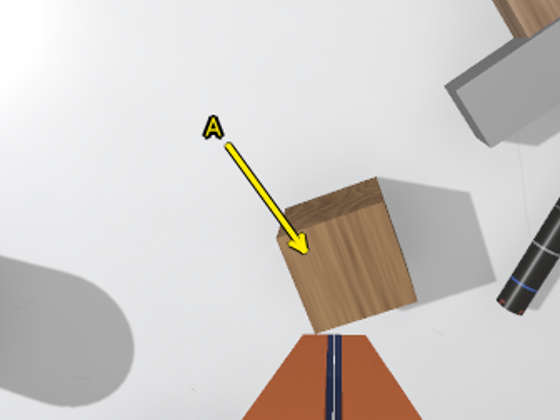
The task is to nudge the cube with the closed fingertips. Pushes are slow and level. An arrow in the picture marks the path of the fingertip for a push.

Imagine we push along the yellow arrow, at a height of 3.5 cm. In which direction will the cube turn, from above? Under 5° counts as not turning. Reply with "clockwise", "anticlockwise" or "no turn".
anticlockwise

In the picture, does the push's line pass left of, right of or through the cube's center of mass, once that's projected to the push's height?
Left of it

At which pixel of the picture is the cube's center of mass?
(347, 251)

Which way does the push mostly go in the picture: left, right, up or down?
down

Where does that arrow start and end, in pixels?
From (228, 145) to (304, 250)
